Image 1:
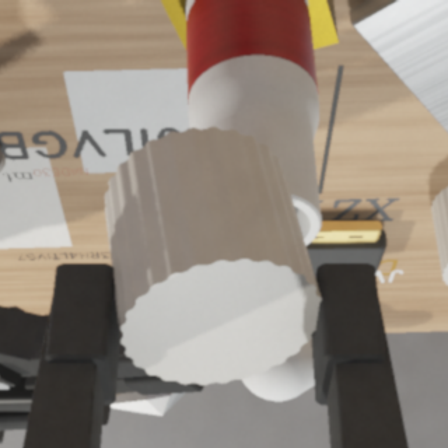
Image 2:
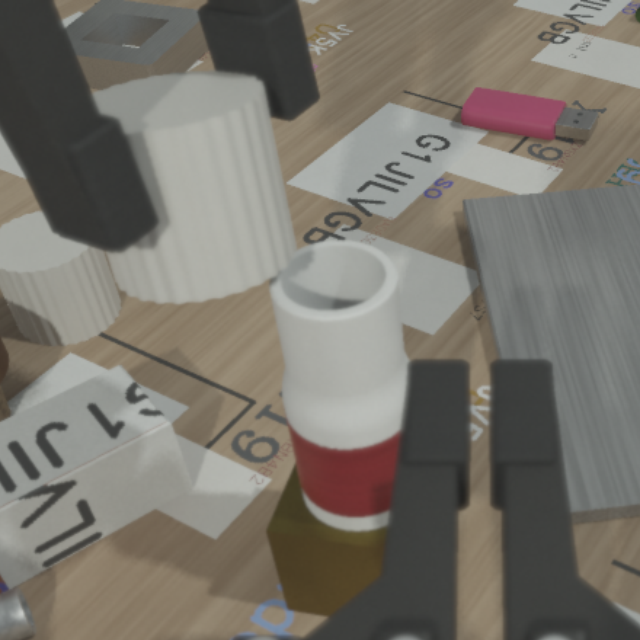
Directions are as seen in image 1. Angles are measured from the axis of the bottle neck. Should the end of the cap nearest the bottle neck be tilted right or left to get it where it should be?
right
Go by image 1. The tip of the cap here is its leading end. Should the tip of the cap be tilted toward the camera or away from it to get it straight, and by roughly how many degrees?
Toward the camera, 9°
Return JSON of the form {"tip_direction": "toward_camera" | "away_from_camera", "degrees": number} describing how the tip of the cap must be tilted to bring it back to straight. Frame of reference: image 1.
{"tip_direction": "toward_camera", "degrees": 9}
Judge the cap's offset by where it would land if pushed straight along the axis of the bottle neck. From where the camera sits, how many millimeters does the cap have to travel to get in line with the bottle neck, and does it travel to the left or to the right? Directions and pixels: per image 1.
10.1 mm, to the right
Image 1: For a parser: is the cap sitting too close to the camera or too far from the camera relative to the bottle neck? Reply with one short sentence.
It is too close to the camera.
